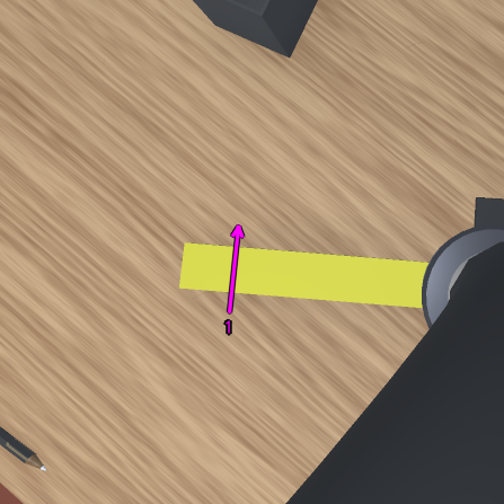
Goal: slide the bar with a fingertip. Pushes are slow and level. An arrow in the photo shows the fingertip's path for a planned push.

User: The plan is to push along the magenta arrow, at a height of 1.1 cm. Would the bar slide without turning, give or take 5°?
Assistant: No
